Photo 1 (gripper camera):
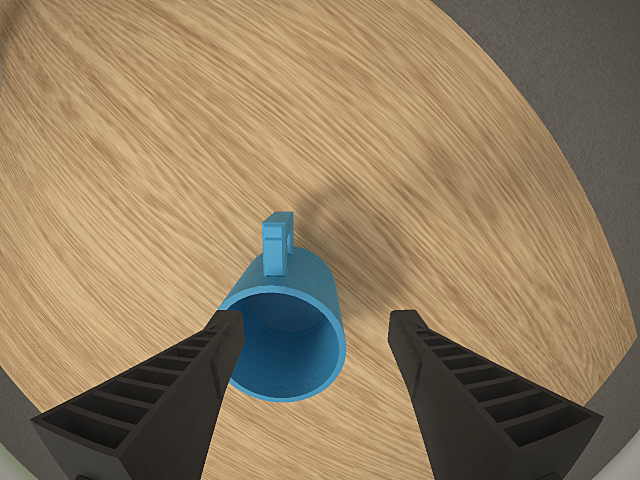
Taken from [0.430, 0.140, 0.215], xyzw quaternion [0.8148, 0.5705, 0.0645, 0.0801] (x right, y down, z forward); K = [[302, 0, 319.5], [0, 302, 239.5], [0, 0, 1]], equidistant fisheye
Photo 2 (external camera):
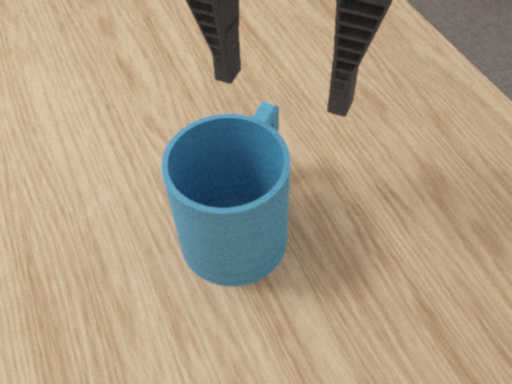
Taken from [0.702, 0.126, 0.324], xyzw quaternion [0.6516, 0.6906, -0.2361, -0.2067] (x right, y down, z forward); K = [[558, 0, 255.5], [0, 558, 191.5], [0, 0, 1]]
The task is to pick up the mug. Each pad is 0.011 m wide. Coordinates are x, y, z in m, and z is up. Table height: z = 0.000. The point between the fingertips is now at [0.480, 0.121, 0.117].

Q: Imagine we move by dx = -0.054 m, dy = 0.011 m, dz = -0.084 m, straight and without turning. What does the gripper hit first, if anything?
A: Nothing

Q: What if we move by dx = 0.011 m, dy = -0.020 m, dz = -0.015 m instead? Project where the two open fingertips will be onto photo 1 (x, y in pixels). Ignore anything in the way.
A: [222, 344] and [343, 346]

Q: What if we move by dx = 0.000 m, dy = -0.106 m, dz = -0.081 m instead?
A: [144, 310] and [210, 315]

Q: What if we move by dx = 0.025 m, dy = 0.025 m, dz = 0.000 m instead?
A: [328, 362] and [457, 353]

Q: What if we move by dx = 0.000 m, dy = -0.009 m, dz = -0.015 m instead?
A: [232, 316] and [360, 317]
